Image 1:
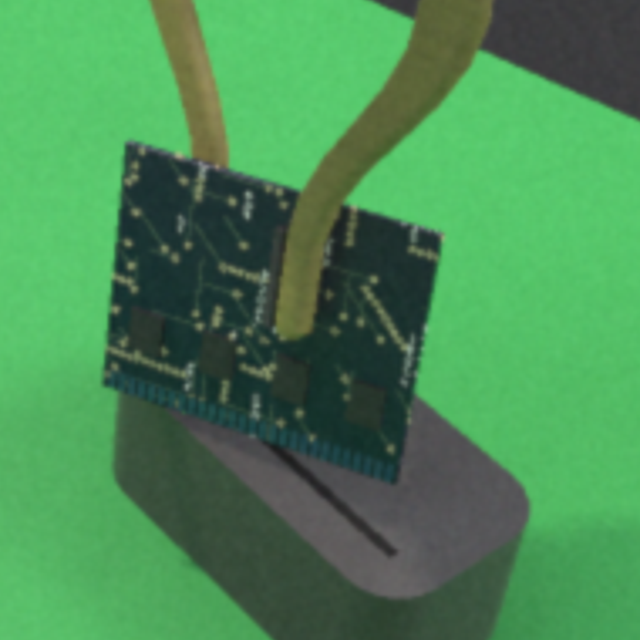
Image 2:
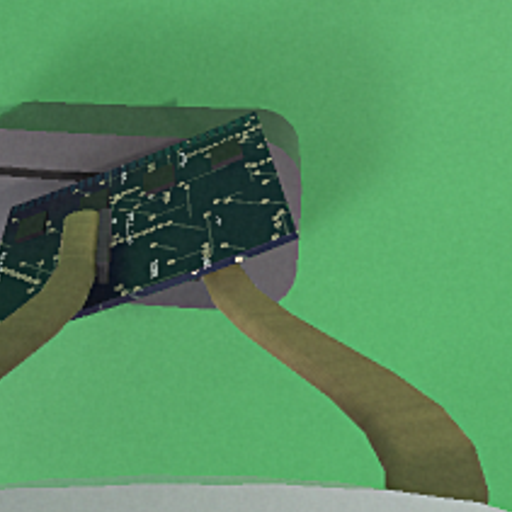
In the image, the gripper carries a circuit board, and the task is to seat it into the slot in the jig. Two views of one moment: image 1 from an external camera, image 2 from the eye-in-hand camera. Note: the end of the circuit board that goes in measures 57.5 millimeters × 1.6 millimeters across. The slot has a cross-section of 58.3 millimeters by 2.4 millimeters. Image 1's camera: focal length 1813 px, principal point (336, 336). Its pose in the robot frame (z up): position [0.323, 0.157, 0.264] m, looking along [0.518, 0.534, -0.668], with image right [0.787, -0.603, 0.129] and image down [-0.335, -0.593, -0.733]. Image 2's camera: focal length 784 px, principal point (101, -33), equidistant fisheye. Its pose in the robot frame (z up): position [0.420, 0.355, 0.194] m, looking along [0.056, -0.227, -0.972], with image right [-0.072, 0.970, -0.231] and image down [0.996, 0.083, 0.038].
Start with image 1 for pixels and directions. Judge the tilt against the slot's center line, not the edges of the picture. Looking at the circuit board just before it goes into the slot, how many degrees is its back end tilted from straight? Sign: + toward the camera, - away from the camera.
-15°
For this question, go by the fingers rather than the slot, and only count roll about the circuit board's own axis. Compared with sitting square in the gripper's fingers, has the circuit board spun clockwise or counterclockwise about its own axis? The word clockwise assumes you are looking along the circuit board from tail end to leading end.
Counterclockwise
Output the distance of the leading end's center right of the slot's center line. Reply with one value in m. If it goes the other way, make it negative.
-0.007
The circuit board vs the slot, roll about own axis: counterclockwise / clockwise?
Counterclockwise
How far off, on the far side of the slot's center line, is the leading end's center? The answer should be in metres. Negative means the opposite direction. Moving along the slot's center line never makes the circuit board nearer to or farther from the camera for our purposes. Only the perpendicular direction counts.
0.000
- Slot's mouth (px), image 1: (282, 453)
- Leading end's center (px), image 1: (246, 433)
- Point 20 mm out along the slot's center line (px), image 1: (295, 373)
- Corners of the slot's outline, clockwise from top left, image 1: (175, 363), (185, 358), (398, 551), (388, 558)
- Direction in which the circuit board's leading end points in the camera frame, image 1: [-0.14, 0.88, 0.45]
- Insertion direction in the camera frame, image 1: [-0.13, 0.73, 0.67]
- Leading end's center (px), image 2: (131, 164)
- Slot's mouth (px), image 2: (111, 178)
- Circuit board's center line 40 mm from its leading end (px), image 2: (128, 272)
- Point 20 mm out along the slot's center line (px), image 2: (89, 208)
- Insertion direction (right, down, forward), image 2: [0.23, -0.04, 0.97]
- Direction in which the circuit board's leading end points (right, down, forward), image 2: [0.04, -0.23, 0.97]
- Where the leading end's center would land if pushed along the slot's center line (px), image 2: (134, 160)
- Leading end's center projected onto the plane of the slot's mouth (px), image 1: (244, 447)
